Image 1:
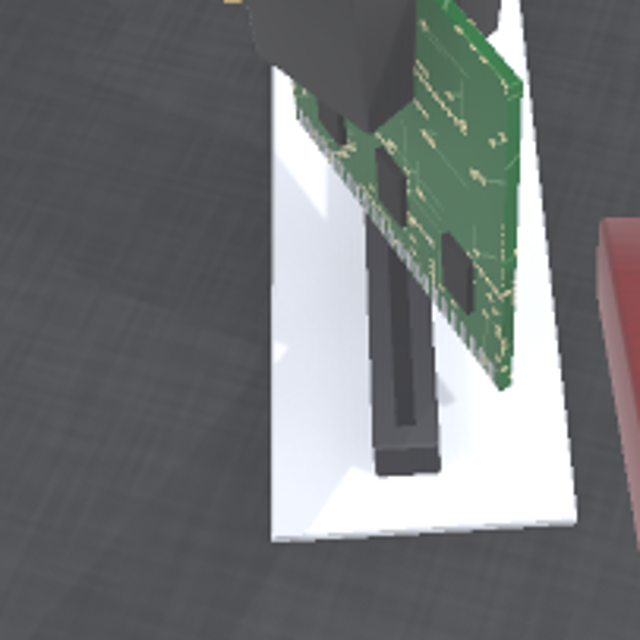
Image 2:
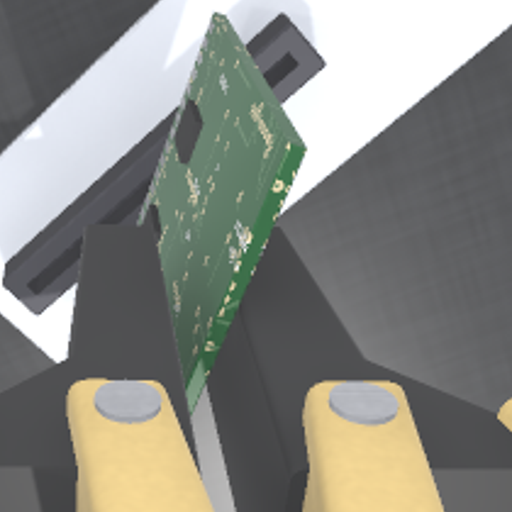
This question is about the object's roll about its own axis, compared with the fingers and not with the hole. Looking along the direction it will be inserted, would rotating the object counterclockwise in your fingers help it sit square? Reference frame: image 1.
Yes
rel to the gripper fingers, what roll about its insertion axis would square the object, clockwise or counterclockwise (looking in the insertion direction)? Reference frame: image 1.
counterclockwise
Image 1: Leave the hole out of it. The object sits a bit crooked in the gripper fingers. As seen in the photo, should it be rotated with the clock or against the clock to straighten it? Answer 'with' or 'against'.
against
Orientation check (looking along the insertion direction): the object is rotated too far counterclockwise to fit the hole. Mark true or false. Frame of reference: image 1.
True
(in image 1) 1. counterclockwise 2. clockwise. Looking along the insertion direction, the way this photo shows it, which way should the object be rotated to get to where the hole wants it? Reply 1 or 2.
2
